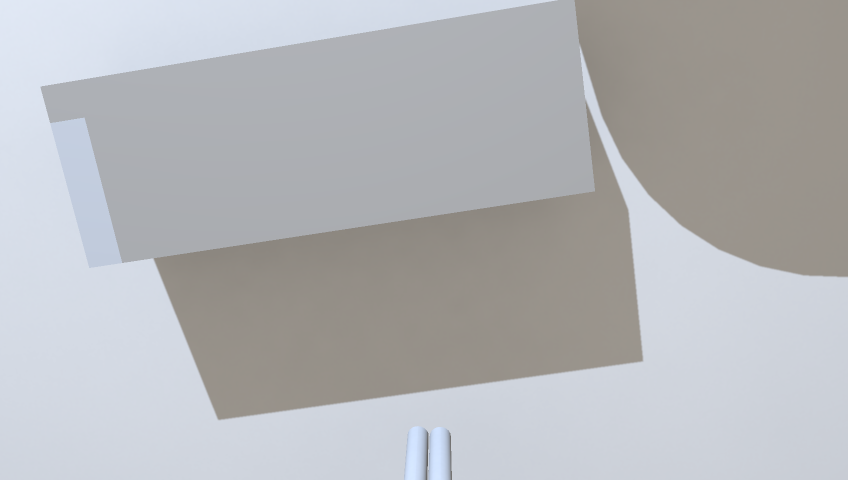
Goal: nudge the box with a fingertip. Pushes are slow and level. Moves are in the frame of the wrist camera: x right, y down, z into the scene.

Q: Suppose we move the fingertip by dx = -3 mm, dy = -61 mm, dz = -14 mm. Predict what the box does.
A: It slides, and turns counterclockwise by about 30° (seen from above).

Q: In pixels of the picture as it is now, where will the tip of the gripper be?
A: [410, 127]

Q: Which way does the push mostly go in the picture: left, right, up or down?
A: up

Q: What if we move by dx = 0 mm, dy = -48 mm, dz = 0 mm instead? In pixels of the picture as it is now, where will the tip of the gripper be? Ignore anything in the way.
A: [428, 209]

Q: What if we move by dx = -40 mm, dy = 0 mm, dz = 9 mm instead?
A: [222, 455]
